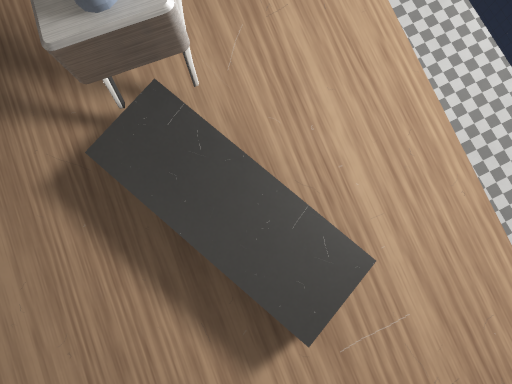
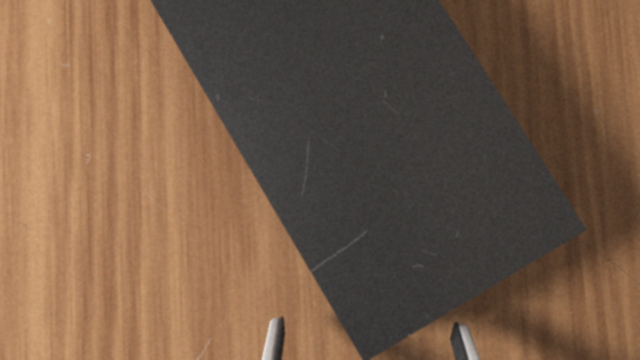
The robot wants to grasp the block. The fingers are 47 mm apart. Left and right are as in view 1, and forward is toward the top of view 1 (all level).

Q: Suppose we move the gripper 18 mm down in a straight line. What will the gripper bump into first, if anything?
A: The table
